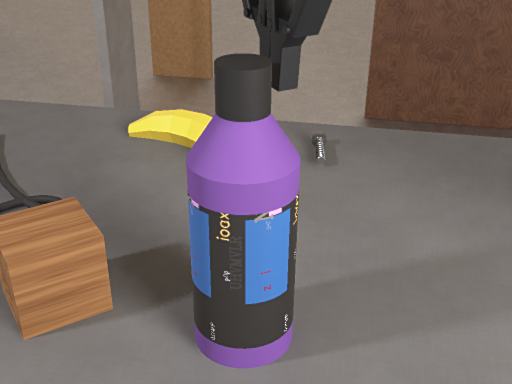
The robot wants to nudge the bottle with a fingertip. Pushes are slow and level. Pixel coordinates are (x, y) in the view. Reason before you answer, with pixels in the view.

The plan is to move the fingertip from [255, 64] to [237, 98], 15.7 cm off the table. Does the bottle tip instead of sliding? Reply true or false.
Center of mass: [243, 236]
The push is 15.7 cm up, and the edge of the base is 3.0 cm past the center of mass.
Tipping takes table friction over about 0.2, and most tables have more.
Answer: true
